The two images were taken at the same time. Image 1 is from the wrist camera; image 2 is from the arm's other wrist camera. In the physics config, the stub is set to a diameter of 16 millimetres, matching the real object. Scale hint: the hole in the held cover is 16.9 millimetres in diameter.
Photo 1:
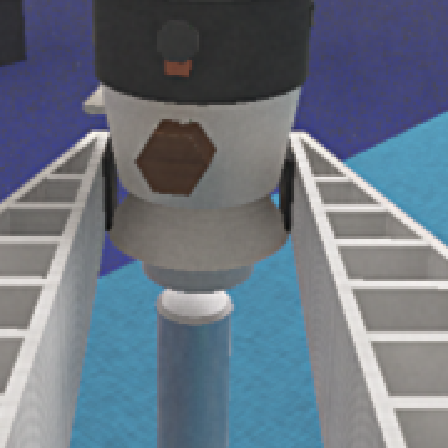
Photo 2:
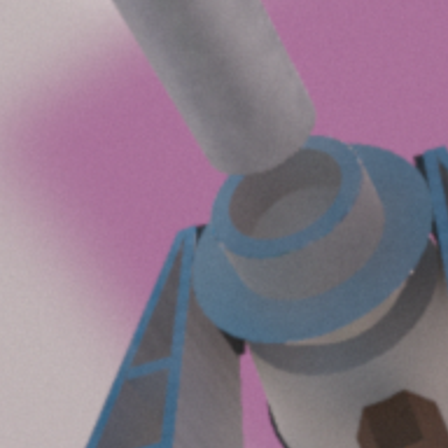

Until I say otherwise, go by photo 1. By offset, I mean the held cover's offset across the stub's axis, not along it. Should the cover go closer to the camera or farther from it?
Farther
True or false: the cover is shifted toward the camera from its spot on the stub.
True
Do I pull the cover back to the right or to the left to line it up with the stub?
left
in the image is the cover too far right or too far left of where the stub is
too far right
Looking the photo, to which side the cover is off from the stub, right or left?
Right
